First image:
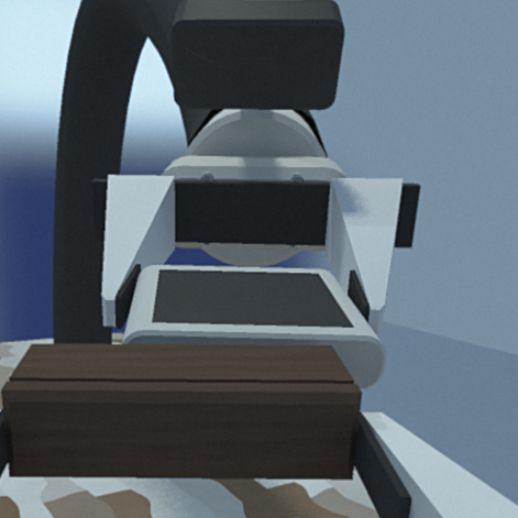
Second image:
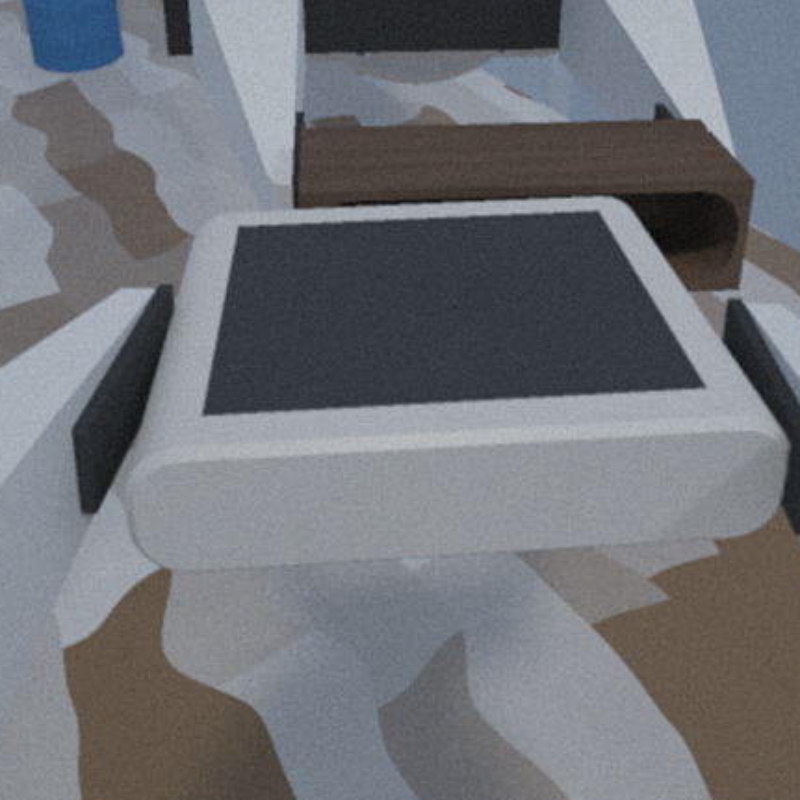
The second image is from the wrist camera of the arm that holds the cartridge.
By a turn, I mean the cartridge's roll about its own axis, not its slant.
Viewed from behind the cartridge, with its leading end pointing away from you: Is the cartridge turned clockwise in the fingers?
no

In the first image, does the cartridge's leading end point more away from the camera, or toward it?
toward

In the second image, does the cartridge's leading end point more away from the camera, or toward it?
away
